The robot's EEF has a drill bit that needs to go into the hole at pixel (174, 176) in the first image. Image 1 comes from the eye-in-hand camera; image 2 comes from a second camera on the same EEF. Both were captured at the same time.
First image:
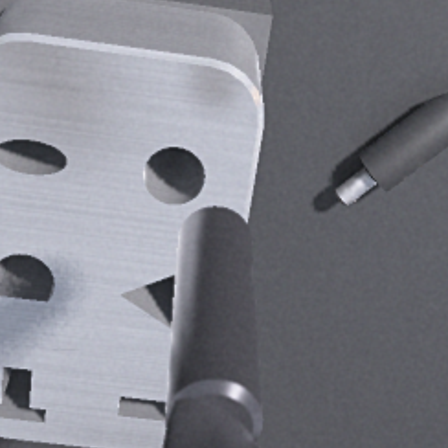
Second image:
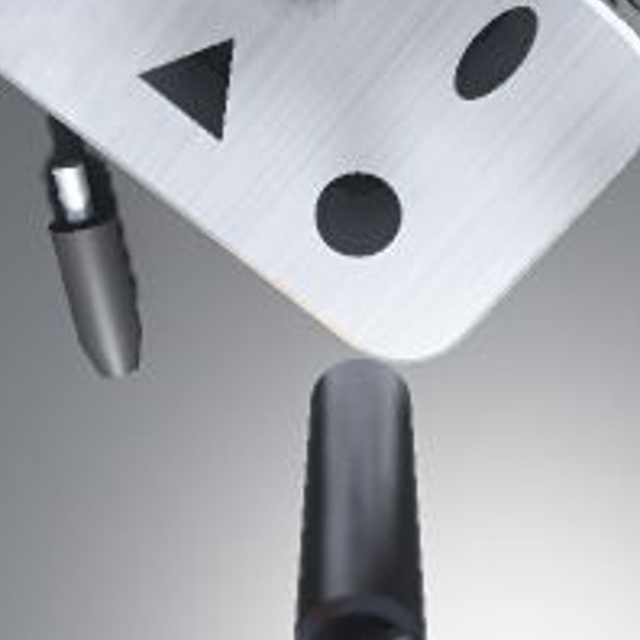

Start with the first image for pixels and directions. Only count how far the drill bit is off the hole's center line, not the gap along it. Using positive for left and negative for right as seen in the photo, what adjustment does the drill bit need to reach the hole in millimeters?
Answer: +7.2 mm
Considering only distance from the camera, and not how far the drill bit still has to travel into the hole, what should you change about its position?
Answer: Move it farther from the camera
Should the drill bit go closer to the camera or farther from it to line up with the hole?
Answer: Farther
